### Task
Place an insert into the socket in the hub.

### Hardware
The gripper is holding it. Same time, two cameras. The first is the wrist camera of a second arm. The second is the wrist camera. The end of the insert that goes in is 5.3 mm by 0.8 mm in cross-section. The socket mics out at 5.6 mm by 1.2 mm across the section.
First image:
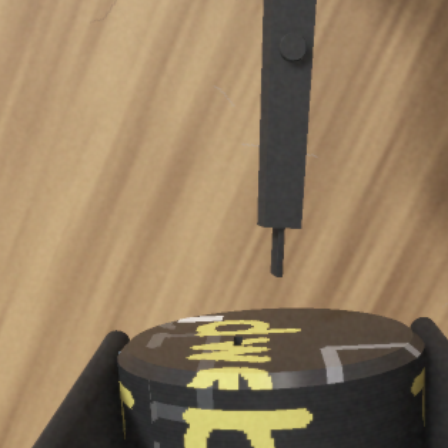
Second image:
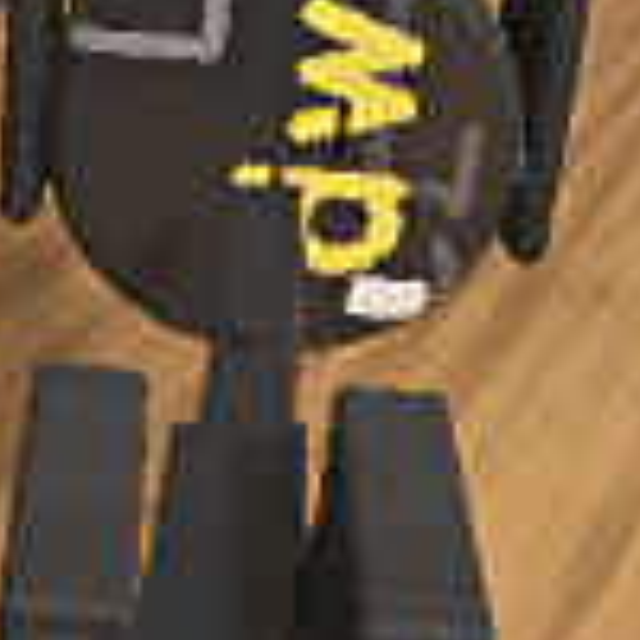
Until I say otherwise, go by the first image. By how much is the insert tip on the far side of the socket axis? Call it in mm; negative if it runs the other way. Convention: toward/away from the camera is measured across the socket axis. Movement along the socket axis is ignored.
1.3
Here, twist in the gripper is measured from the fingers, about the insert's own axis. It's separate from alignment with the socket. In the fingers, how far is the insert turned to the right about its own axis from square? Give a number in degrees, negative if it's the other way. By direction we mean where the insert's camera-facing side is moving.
8
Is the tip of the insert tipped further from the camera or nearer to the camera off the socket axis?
Nearer
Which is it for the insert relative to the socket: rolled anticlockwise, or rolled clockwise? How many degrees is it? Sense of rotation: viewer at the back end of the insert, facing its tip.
Anticlockwise, 8 degrees
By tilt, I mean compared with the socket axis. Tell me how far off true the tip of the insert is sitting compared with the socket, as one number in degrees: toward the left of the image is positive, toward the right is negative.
5°
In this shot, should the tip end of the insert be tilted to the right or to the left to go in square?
It should be tilted to the right.
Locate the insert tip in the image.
(276, 275)
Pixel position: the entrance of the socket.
(237, 341)
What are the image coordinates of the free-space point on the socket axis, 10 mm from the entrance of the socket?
(233, 265)
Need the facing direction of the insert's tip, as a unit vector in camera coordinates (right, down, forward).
[-0.05, 0.98, 0.17]
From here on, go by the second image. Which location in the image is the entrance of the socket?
(341, 129)
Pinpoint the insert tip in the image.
(278, 182)
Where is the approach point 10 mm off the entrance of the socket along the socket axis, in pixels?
(350, 182)
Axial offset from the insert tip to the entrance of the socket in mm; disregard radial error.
8.3 mm
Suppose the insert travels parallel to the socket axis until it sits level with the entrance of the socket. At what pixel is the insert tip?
(275, 139)
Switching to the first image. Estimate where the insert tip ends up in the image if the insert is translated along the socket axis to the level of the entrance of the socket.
(278, 336)
